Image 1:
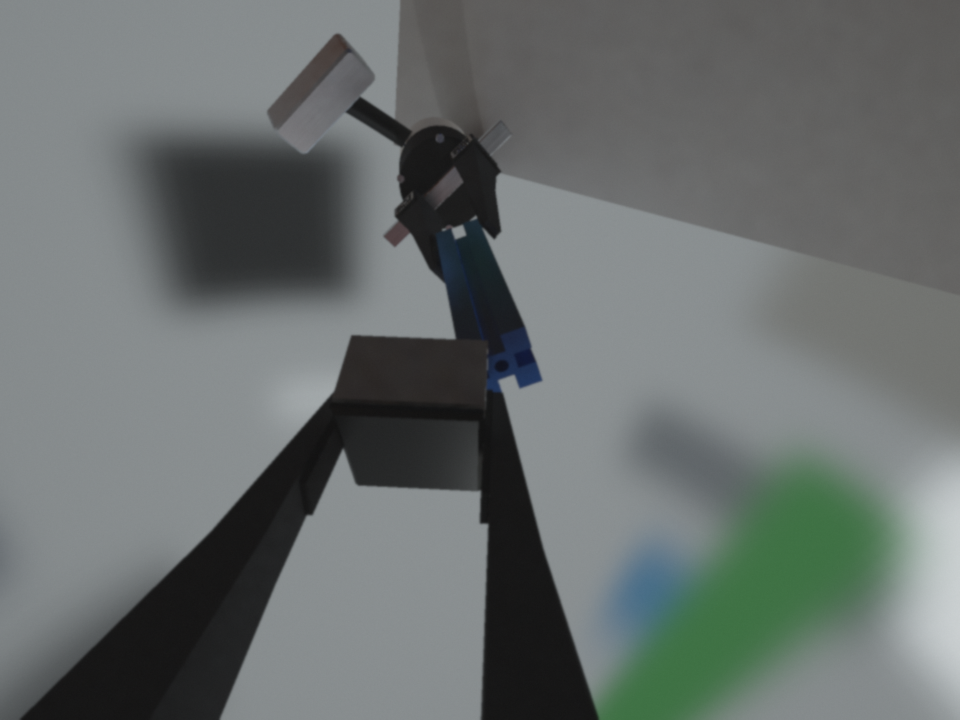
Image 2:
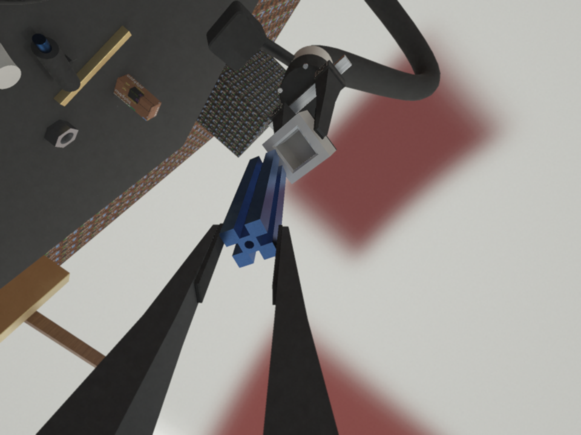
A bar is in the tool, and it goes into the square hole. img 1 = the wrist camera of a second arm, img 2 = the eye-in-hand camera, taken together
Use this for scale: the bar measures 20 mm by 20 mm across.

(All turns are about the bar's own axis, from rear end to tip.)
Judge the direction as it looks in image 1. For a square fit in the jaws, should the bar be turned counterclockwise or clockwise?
Counterclockwise

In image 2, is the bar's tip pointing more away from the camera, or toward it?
Away

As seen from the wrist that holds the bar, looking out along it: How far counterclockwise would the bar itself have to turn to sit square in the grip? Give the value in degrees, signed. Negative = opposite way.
-24
